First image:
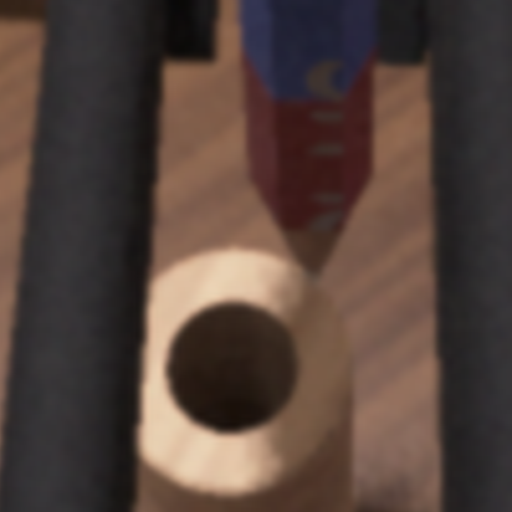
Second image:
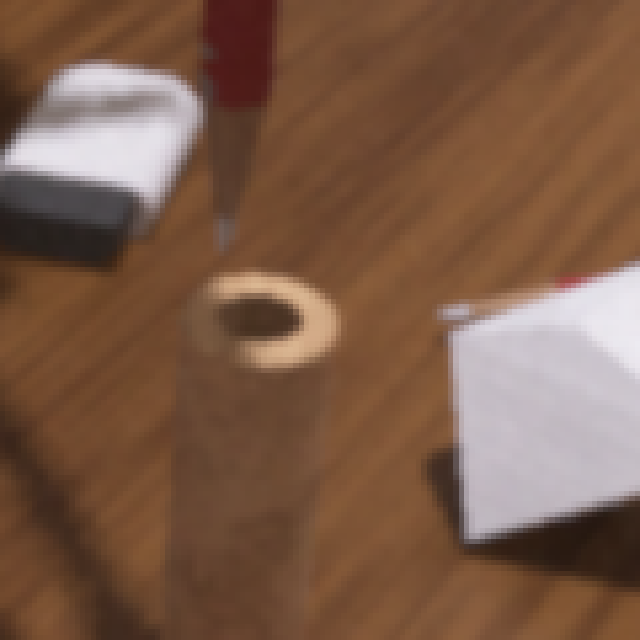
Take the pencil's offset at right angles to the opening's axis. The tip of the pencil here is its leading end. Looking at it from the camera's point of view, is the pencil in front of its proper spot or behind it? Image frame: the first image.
behind

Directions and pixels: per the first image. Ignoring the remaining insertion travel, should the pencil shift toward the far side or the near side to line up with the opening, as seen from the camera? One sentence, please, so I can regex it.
It should shift toward the near side.

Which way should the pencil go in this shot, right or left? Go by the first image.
It should go left.
